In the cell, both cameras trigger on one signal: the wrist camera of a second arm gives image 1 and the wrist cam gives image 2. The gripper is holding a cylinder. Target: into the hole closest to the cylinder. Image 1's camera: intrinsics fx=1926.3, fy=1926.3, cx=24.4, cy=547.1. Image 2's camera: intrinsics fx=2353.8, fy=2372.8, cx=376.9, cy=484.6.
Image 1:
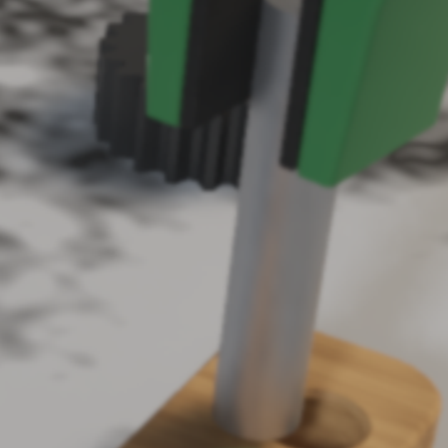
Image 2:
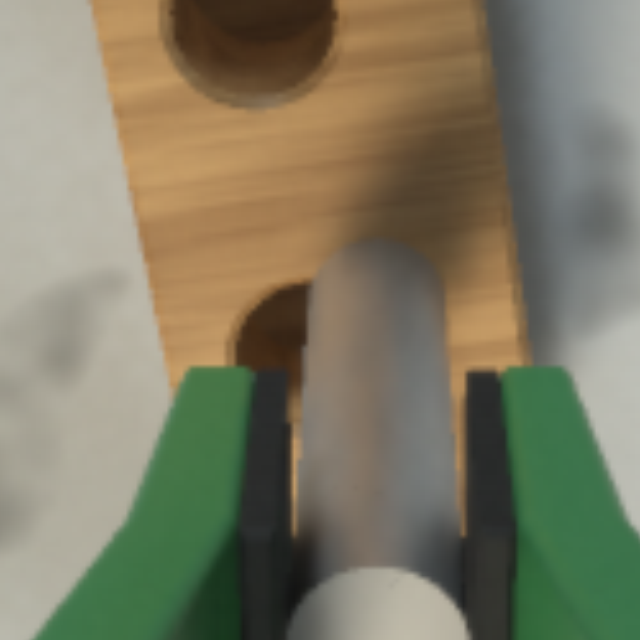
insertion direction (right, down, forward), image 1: [-0.04, 0.78, 0.62]
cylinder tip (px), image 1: (255, 414)
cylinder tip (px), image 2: (377, 303)
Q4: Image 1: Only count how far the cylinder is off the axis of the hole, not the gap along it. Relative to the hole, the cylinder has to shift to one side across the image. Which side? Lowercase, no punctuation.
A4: right
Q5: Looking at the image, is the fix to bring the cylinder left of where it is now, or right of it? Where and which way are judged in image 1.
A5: The fix is to bring it right.
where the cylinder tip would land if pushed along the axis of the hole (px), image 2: (377, 298)
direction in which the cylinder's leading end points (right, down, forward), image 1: [-0.04, 0.78, 0.62]
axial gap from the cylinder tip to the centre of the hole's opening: 1 mm
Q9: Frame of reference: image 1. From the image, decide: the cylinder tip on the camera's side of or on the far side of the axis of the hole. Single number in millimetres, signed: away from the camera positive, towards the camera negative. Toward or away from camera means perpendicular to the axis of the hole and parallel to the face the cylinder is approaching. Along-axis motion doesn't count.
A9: -2
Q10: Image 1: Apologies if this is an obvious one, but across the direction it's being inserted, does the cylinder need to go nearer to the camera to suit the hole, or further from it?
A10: further
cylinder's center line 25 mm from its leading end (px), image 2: (377, 431)
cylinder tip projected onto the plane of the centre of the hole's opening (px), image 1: (254, 421)
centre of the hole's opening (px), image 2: (313, 359)
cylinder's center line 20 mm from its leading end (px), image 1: (274, 280)
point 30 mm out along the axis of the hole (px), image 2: (303, 523)
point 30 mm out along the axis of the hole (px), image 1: (347, 216)
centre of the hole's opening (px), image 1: (313, 420)
